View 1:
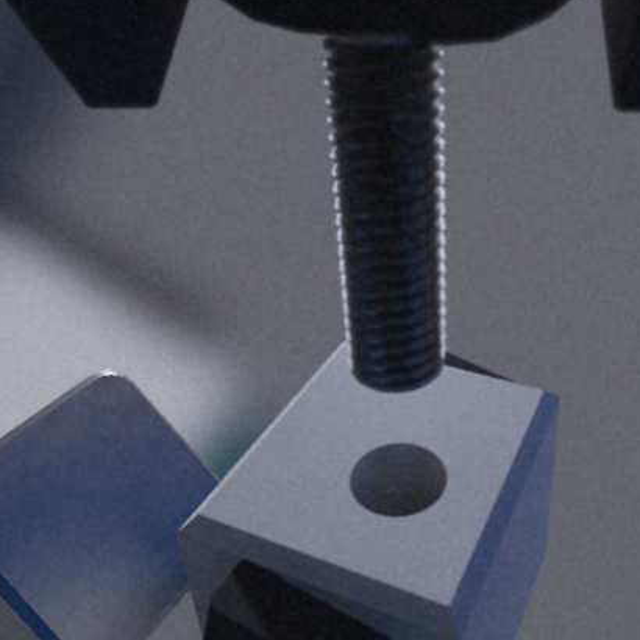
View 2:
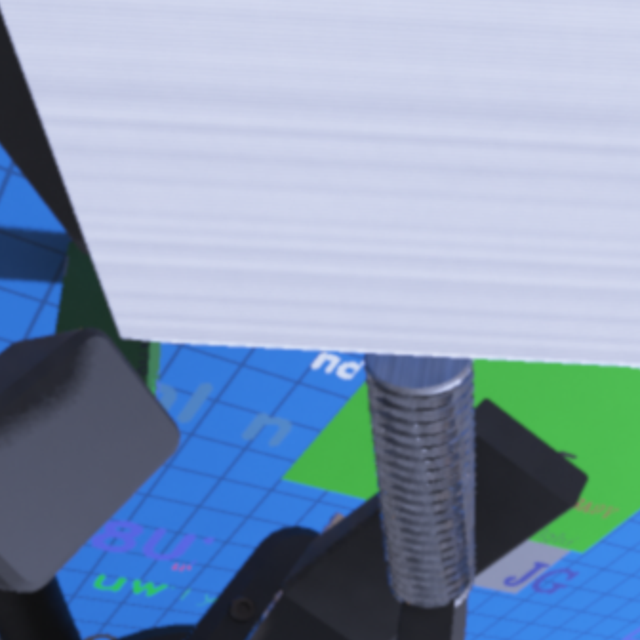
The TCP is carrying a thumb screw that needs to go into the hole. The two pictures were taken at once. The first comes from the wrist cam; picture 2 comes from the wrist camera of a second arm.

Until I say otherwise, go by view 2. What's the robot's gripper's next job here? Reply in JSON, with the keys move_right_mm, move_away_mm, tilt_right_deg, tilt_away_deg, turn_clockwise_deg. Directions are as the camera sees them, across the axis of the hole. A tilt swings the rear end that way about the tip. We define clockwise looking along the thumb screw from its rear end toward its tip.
{"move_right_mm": -0.2, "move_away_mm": -0.3, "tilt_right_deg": 0, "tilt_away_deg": 0, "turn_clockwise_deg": 0}
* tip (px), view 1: (397,364)
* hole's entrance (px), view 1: (398,477)
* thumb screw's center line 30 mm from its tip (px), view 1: (384,76)
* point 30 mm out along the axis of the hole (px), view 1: (388,243)
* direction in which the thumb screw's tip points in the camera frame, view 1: [0.01, 0.88, 0.47]
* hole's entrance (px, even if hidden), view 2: (406,197)
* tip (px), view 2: (418,353)
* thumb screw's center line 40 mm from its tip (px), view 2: (433,605)
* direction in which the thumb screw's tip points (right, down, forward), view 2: [0.04, -0.69, -0.72]
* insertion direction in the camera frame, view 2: [0.04, -0.69, -0.72]
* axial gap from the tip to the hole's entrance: 15.9 mm
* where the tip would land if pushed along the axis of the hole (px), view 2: (409,194)
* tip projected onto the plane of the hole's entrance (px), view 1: (401,478)

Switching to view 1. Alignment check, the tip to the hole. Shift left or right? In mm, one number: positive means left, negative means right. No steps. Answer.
0.4
